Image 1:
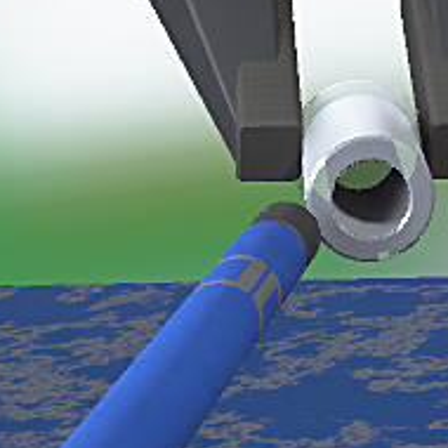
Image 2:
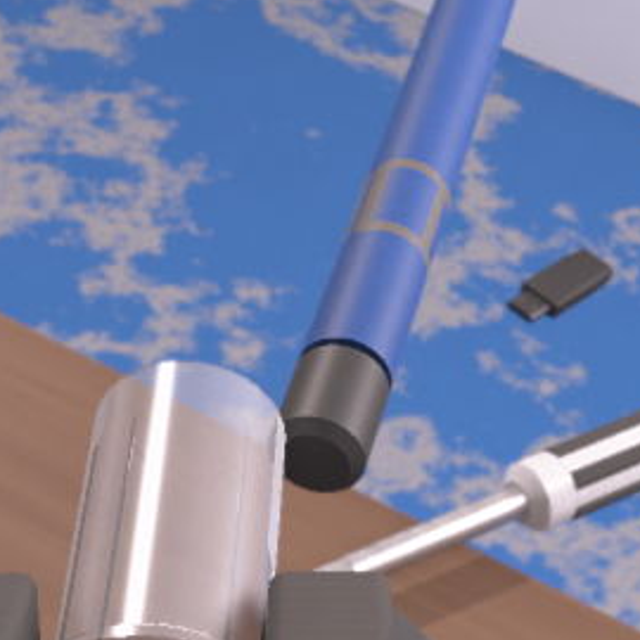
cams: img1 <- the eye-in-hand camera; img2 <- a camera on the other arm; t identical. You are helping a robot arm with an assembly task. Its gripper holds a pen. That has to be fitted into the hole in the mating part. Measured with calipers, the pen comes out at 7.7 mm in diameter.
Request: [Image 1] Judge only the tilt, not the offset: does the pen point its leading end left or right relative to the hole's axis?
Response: Right
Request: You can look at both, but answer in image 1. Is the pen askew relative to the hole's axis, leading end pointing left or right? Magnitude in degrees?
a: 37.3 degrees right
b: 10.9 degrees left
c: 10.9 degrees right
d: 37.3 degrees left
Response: c
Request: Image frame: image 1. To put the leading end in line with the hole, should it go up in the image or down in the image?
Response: Up
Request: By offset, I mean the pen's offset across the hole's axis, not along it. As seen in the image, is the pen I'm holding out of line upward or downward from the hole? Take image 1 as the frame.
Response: downward
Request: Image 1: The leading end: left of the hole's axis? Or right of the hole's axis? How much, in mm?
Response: Left, 9.0 mm
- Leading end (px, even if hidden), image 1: (288, 233)
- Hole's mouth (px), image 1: (370, 200)
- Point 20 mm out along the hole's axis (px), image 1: (381, 243)
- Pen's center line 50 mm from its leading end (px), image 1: (186, 367)
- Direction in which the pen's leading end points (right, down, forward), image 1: [0.23, -0.35, 0.91]
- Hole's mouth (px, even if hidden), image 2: (190, 431)
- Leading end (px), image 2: (313, 464)
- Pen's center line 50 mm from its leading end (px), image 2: (436, 111)
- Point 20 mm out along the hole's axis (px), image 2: (211, 268)
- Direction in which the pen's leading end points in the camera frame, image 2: [-0.22, 0.69, -0.69]
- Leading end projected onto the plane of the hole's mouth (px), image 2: (313, 470)
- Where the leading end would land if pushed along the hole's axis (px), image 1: (287, 232)
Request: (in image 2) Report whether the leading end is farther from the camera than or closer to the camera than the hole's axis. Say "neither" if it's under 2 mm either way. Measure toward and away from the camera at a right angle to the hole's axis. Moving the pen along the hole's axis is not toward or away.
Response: Farther
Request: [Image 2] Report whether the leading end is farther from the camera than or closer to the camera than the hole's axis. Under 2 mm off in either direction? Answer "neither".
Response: Farther
